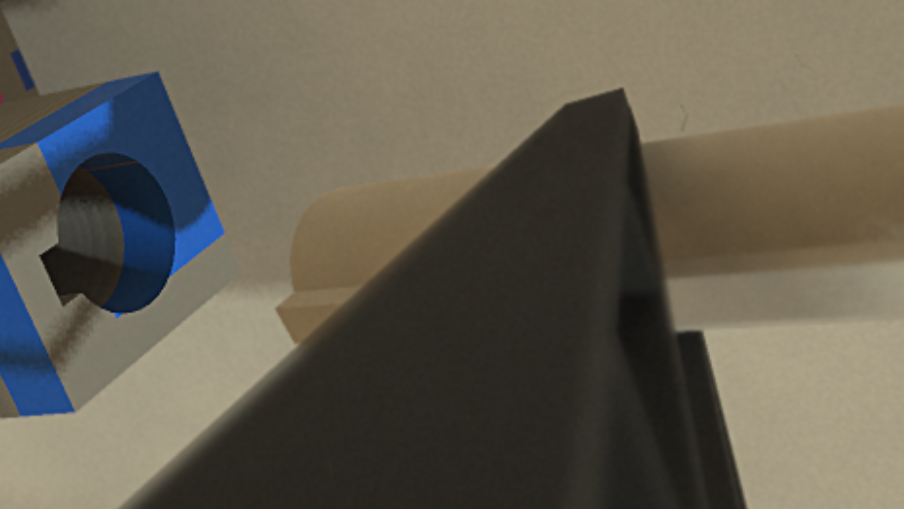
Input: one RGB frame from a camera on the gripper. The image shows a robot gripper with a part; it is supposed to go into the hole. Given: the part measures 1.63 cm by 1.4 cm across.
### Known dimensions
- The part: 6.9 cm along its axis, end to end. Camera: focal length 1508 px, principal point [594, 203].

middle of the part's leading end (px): [353, 266]
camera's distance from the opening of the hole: 15.3 cm
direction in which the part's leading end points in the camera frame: [-0.77, 0.09, 0.64]
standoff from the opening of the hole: 27.5 mm
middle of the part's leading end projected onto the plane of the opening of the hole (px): [117, 295]
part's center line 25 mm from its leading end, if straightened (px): [608, 234]
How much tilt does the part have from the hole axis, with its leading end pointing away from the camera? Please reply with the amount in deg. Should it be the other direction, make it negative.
14
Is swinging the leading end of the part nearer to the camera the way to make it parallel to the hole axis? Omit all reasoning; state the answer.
yes
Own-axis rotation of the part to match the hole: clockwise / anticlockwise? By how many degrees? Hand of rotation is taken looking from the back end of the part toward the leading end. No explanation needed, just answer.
clockwise, 4°
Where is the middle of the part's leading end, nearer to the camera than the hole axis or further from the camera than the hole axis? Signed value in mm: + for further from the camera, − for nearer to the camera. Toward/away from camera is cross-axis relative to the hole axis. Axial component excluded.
-1.3
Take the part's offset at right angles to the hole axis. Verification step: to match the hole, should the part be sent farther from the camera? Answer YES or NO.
YES
